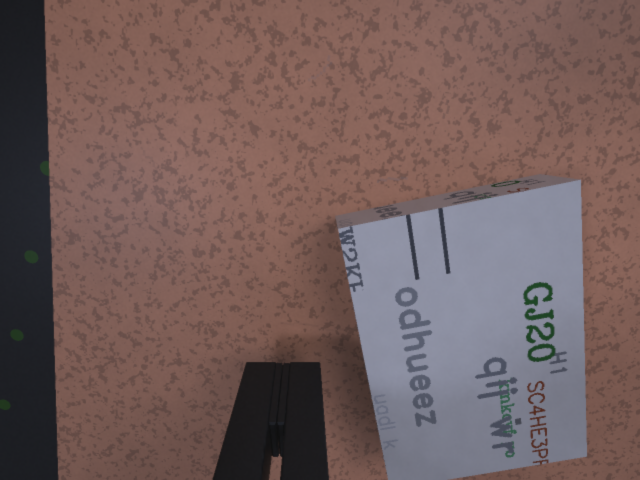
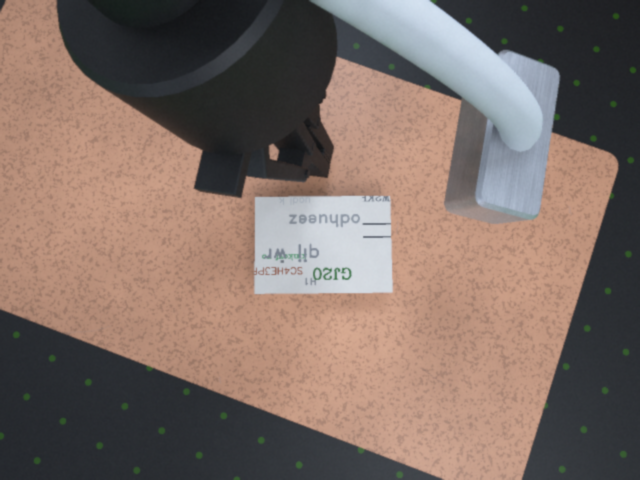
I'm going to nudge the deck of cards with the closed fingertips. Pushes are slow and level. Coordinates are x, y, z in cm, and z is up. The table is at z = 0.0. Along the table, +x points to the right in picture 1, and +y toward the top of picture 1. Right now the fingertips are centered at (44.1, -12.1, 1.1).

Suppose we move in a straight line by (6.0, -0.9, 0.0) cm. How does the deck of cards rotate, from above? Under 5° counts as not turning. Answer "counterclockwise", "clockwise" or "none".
counterclockwise
